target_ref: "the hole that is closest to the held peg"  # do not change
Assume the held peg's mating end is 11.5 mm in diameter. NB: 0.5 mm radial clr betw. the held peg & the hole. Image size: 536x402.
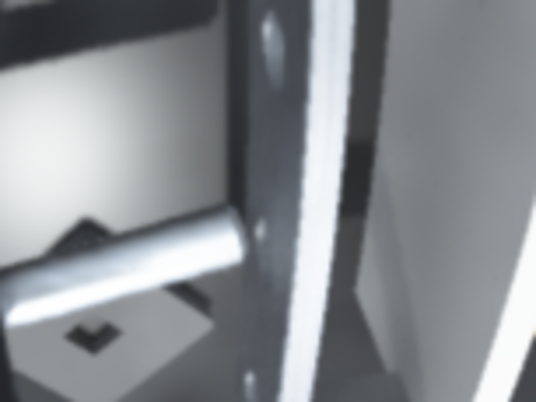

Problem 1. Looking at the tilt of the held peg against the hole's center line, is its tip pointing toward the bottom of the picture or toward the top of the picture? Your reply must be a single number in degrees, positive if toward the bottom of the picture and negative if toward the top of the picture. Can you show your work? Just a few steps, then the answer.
Tip at (241,229)
30 mm back along its center line: (83,275)
If it were straight, that would be at (77,245)
The difference has a component of 30.0 px toward the bottom of the picture
At about 5.49 px/mm, that's 30.0 / 5.49 = 5.5 mm
Its tail end leans asin(5.5 / 30) = 11° that way, so its tip points toward the top of the picture
Answer: -11
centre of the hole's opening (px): (264,253)
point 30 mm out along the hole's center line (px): (96,269)
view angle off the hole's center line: 79°
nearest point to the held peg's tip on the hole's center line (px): (248,254)
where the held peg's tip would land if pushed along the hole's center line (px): (256,228)
